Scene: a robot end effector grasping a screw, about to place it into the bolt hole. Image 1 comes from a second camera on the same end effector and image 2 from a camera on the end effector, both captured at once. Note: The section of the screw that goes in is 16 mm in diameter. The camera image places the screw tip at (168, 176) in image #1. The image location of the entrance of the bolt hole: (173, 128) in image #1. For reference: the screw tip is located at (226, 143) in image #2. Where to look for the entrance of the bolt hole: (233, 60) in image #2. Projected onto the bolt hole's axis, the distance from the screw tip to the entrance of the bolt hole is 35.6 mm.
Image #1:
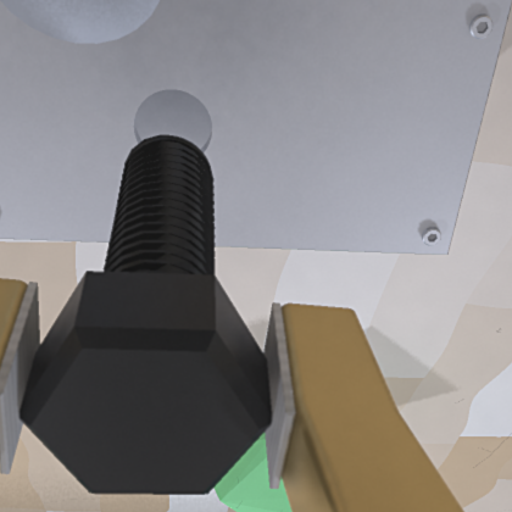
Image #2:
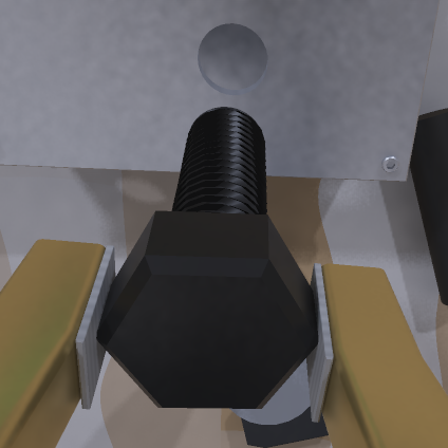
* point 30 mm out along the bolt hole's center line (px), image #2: (228, 106)
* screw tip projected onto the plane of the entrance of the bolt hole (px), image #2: (231, 83)
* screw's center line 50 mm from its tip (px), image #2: (213, 285)
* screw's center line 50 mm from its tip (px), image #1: (153, 352)
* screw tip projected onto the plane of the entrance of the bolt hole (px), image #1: (174, 103)
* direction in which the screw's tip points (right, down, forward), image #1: [-0.05, -0.63, 0.78]
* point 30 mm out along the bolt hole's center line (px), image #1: (167, 190)
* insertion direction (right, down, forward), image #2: [-0.05, -0.62, 0.78]

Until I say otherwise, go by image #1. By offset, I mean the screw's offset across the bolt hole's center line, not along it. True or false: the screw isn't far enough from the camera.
True

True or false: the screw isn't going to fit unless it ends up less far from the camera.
False
